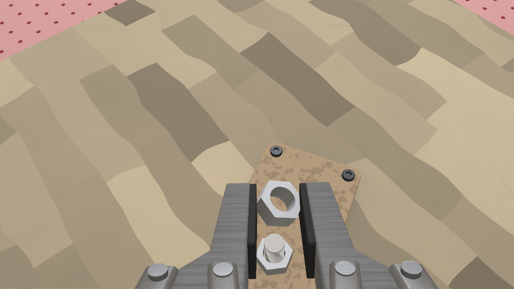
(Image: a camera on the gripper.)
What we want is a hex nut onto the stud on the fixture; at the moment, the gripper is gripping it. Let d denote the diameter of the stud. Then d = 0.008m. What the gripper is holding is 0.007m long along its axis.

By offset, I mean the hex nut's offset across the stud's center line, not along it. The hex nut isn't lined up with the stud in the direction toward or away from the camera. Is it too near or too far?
Too far
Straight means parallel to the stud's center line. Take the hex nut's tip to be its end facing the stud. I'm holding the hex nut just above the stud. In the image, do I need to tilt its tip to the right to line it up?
Yes
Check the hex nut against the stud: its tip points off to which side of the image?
Left
